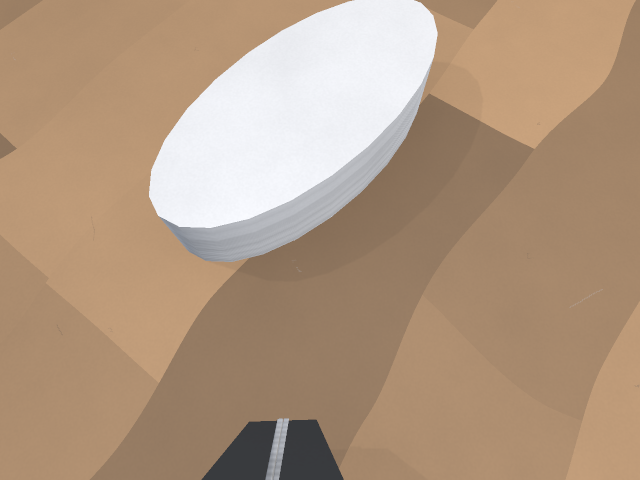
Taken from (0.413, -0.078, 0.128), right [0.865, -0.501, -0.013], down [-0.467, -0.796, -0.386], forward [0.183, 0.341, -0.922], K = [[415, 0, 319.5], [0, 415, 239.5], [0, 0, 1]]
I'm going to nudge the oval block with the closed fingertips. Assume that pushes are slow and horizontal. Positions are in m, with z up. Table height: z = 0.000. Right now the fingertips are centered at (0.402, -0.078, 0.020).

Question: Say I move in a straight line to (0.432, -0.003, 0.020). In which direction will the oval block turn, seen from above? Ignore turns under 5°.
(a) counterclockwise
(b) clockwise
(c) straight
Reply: b
